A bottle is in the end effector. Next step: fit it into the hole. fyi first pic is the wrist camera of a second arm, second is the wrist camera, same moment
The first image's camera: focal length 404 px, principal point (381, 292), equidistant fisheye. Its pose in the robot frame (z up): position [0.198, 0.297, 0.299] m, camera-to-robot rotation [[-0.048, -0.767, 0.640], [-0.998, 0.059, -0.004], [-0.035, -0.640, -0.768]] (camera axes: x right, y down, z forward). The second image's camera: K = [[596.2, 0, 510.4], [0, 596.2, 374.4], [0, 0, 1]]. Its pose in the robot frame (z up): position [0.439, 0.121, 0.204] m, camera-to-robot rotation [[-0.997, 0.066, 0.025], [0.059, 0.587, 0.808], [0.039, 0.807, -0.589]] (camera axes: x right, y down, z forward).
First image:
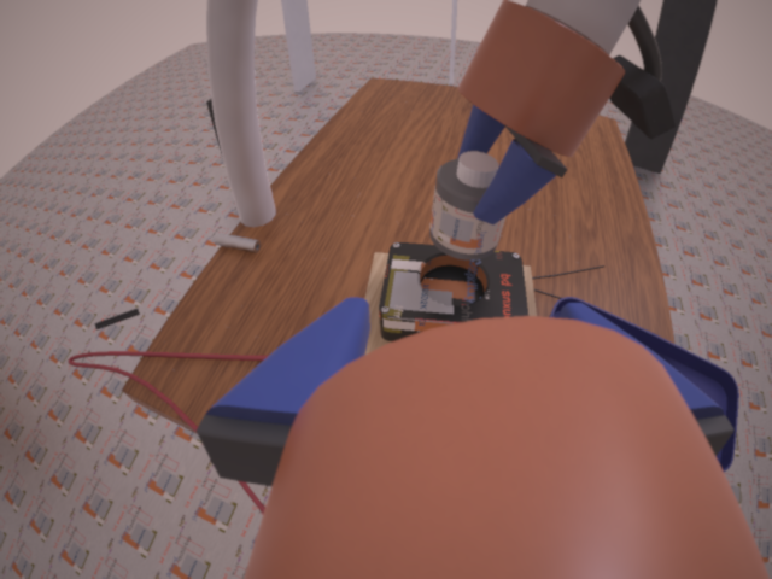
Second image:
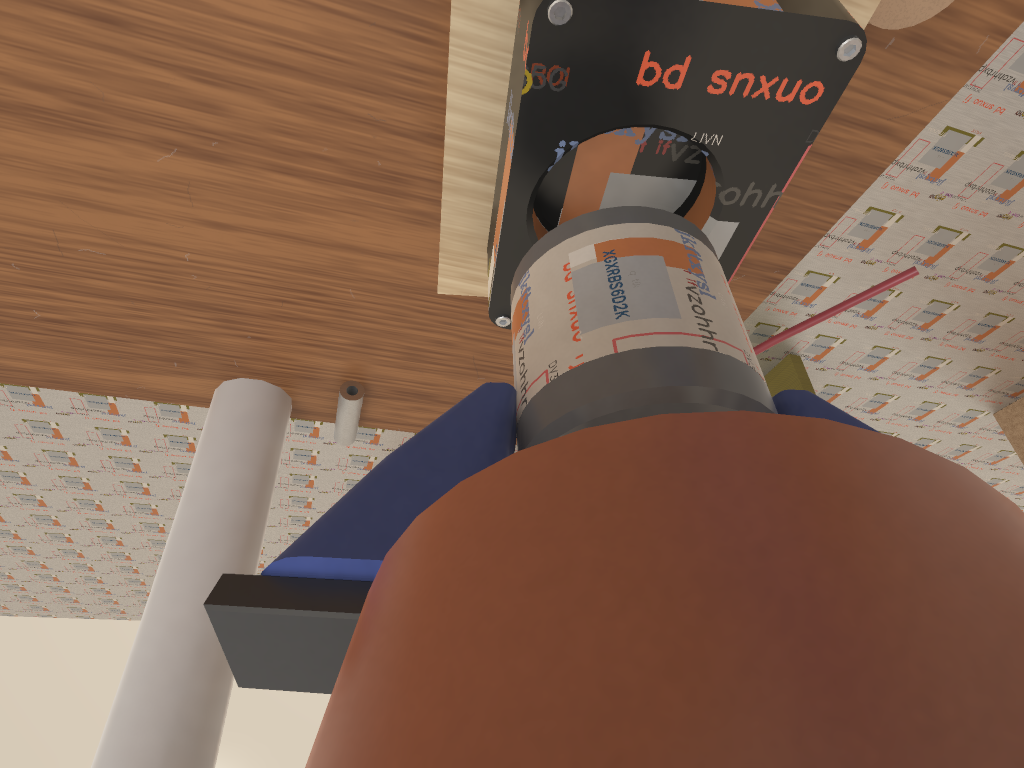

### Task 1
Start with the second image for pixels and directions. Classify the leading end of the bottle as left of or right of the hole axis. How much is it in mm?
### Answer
left, 7.2 mm

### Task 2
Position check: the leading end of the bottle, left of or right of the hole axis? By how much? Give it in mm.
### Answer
left, 7.2 mm

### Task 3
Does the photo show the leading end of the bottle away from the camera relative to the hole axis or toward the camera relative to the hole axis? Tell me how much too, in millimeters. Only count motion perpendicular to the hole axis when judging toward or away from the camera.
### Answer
toward, 7.7 mm

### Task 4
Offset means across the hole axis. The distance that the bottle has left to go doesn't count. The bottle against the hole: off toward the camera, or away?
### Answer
toward the camera

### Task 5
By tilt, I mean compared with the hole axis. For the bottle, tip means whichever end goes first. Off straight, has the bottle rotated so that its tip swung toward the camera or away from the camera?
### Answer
Away from the camera
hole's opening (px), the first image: (453, 277)
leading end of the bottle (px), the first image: (463, 237)
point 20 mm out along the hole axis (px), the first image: (456, 259)
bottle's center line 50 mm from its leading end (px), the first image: (475, 181)
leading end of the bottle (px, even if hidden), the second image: (612, 287)
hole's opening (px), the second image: (623, 215)
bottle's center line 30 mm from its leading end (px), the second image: (630, 379)
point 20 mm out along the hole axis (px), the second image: (634, 262)
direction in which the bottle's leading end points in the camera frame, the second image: [-0.03, -0.77, 0.63]
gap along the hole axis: 34.7 mm
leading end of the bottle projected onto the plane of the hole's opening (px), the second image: (595, 201)
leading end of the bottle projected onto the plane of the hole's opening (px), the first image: (458, 269)

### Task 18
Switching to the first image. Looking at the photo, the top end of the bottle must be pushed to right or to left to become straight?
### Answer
left

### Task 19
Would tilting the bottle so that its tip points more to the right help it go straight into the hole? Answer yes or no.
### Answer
yes

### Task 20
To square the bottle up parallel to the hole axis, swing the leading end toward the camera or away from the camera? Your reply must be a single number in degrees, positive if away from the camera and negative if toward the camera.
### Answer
1.0
